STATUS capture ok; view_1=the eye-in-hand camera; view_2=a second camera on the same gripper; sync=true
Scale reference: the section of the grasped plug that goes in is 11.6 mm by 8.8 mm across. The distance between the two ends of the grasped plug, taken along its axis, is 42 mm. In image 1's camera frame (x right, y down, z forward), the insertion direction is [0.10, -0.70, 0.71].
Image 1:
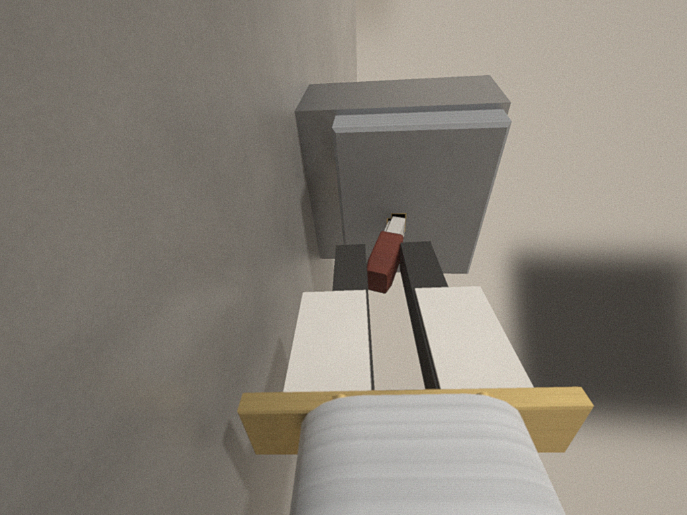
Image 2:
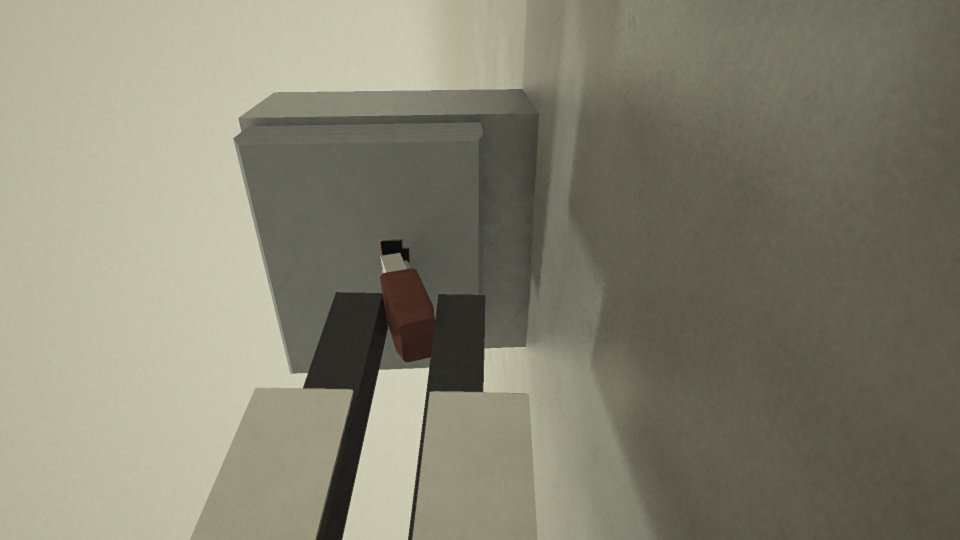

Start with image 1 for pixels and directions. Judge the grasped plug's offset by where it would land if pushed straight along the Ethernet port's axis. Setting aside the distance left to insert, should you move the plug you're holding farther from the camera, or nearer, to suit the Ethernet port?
Farther
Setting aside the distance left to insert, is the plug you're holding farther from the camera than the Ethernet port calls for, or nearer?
Nearer
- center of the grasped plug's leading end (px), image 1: (398, 226)
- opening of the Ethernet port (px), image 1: (398, 222)
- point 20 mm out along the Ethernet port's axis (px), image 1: (399, 247)
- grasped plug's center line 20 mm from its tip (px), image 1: (389, 250)
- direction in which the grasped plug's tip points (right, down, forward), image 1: [0.35, -0.67, 0.66]
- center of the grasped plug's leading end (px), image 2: (391, 269)
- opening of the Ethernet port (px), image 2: (392, 256)
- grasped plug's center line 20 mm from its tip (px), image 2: (403, 299)
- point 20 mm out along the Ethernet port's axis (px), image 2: (387, 286)
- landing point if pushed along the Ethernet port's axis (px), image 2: (392, 261)
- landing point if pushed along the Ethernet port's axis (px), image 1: (398, 219)
